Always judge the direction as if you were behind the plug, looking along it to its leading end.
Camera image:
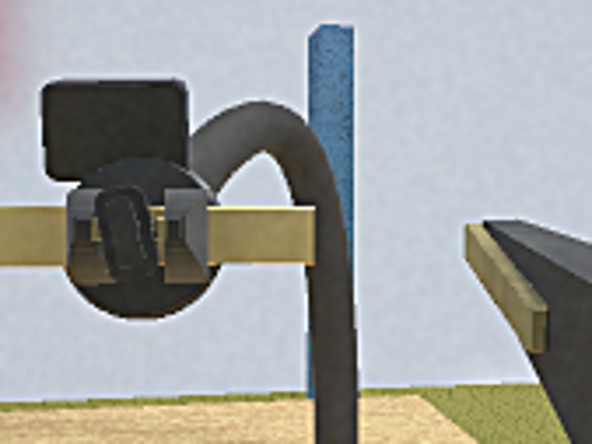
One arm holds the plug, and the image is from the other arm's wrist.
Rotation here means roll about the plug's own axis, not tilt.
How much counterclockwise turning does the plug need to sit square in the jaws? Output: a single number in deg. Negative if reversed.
12
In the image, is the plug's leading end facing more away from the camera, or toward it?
Toward
